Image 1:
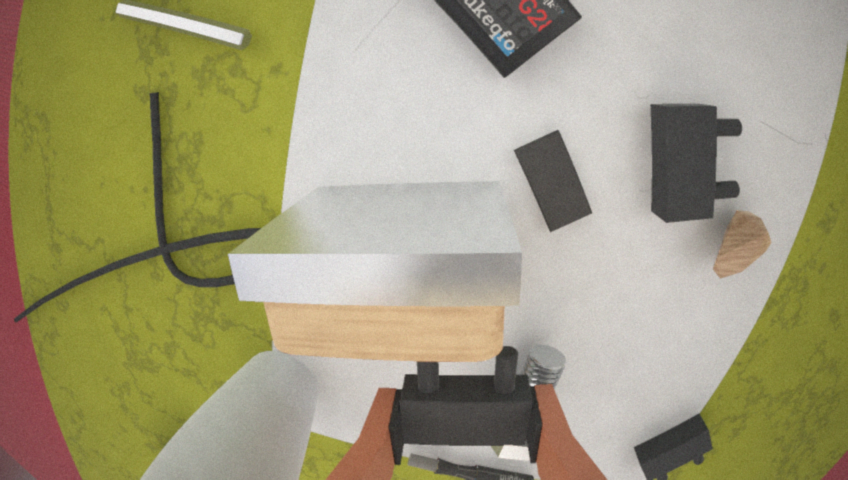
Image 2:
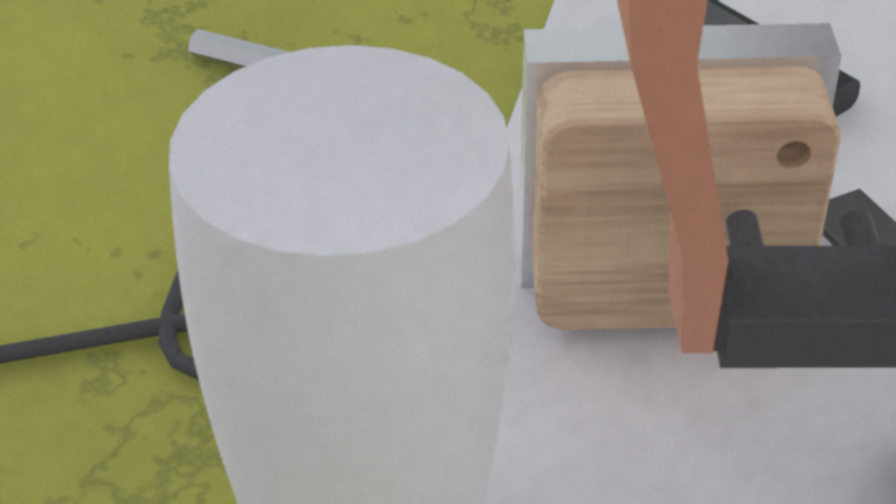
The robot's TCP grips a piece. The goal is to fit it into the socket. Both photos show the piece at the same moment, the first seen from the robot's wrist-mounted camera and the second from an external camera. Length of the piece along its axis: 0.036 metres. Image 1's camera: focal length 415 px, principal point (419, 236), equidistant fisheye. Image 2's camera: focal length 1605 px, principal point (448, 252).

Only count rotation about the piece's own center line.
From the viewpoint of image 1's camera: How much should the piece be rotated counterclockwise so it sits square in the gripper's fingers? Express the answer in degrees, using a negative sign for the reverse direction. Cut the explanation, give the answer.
1
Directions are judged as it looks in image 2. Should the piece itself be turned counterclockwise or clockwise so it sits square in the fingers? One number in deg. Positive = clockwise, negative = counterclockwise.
1
